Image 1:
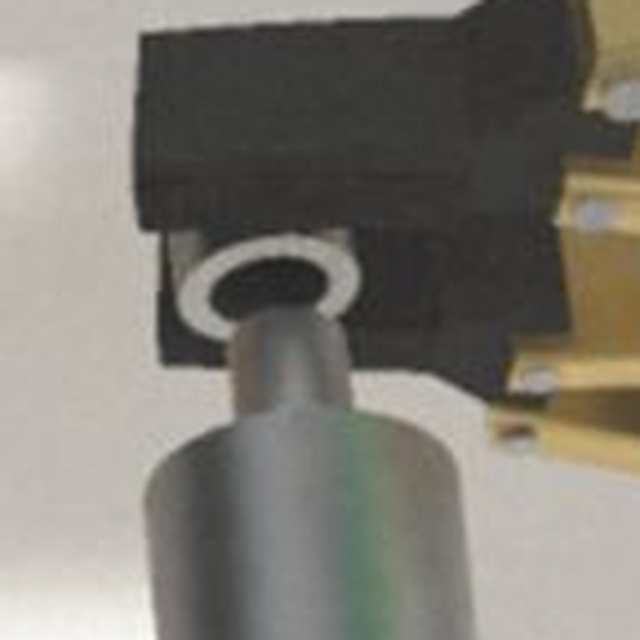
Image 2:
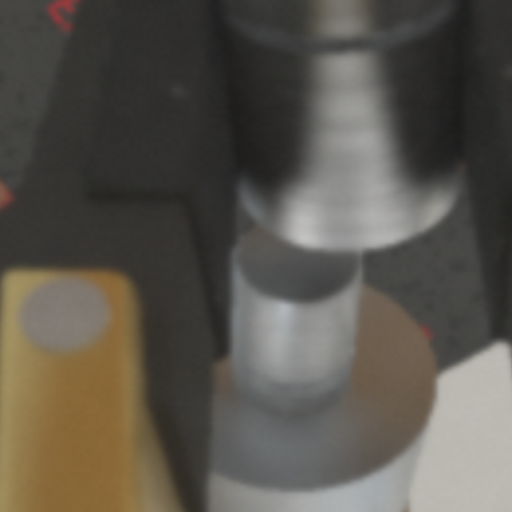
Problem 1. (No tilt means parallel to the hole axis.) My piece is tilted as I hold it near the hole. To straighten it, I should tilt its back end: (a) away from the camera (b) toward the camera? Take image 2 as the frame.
b
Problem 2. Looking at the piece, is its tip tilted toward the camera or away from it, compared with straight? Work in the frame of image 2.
toward
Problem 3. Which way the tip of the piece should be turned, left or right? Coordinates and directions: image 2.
It should be turned to the left.
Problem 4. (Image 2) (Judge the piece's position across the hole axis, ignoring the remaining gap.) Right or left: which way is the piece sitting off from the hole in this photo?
left
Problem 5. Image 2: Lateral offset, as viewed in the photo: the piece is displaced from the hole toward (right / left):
Left
